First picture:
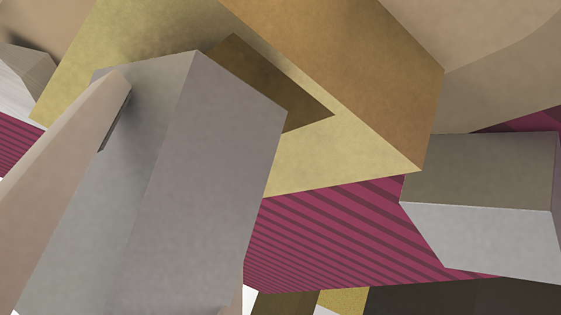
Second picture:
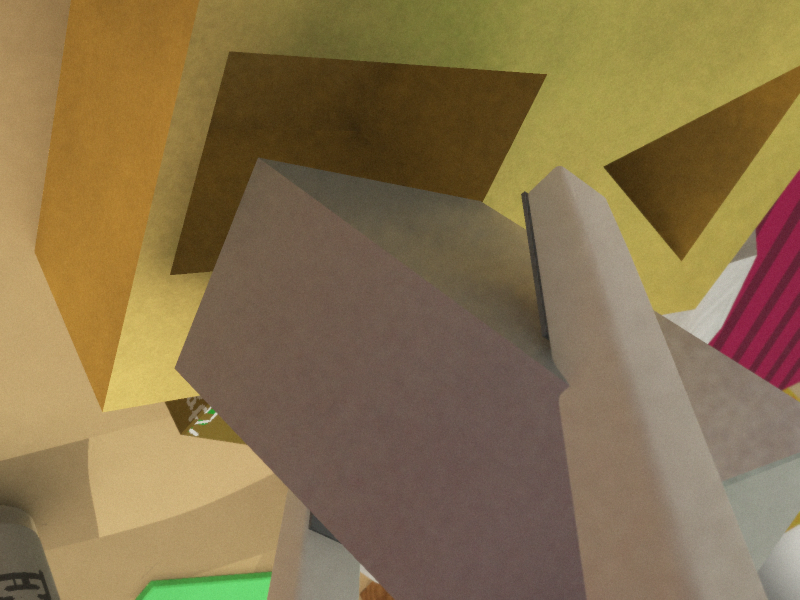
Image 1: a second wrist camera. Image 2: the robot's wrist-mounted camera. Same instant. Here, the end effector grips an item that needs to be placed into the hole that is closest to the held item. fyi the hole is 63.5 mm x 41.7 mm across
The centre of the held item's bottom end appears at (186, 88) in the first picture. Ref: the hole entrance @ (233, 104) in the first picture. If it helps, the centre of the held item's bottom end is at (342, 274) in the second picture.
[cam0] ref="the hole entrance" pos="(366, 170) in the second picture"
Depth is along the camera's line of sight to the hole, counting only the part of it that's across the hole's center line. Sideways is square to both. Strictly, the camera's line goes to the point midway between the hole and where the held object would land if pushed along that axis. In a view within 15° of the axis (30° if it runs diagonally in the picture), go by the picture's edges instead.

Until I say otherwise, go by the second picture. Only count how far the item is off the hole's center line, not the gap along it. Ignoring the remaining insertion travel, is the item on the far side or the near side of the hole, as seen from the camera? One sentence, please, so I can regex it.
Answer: It is on the far side.
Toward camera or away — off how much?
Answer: 11 mm away from the camera.
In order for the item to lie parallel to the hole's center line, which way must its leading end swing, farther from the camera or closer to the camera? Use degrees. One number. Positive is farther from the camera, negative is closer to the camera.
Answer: -1.1
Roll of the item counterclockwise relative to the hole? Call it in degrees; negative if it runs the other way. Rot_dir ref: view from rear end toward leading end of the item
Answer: -14.2
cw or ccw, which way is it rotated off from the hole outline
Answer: cw
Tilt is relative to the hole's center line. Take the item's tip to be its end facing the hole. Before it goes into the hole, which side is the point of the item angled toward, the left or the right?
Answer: It's angled toward the left.
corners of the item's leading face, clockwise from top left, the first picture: (96, 69), (196, 49), (286, 109), (180, 113)
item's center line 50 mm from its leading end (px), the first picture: (133, 237)
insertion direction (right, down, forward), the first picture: [0.33, -0.84, 0.42]
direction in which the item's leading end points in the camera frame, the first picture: [0.28, -0.94, 0.22]
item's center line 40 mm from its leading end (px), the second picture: (503, 401)
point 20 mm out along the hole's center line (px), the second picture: (425, 244)
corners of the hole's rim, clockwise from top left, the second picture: (229, 51), (547, 74), (458, 250), (169, 275)
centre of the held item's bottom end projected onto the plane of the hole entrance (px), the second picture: (325, 250)
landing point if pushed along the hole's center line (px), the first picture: (195, 72)
